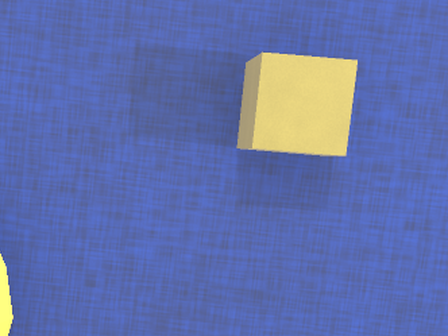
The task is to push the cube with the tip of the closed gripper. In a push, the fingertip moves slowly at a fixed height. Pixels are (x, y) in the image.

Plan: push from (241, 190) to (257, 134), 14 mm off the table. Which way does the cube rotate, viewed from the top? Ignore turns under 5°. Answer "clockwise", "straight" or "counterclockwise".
clockwise
